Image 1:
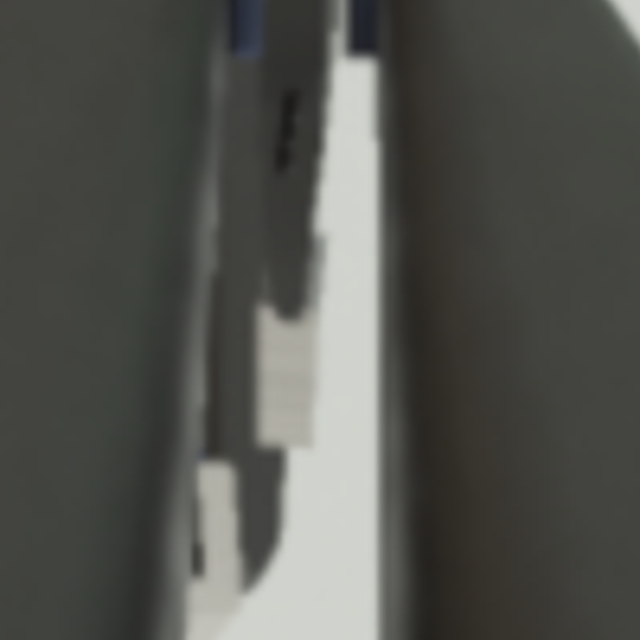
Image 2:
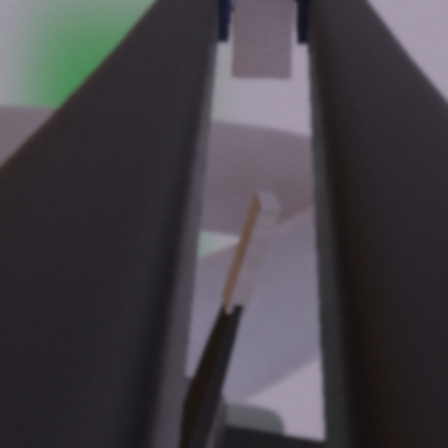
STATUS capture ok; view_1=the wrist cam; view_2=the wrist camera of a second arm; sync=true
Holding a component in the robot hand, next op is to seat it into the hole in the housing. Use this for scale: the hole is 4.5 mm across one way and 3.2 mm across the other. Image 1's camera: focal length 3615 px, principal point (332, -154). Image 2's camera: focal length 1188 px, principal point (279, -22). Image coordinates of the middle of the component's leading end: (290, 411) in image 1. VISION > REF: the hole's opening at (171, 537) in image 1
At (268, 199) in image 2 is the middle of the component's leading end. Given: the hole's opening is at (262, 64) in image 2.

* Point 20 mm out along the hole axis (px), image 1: (262, 402)
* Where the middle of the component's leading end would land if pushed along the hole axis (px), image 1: (194, 547)
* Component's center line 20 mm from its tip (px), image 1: (295, 248)
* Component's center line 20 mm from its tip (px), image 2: (229, 318)
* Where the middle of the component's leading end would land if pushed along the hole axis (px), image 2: (272, 63)
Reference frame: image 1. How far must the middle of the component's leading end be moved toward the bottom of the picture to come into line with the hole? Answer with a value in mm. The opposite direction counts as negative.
0
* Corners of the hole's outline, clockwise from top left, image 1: (141, 499), (196, 500), (201, 575), (146, 574)
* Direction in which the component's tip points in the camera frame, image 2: [0.28, -0.91, -0.30]
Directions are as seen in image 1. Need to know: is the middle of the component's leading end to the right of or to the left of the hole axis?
Right
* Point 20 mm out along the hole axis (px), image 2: (258, 198)
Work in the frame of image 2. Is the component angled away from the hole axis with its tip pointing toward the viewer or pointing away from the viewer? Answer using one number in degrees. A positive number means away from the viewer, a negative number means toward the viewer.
1
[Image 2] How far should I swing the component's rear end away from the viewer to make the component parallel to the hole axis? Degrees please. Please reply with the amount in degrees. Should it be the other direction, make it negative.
1
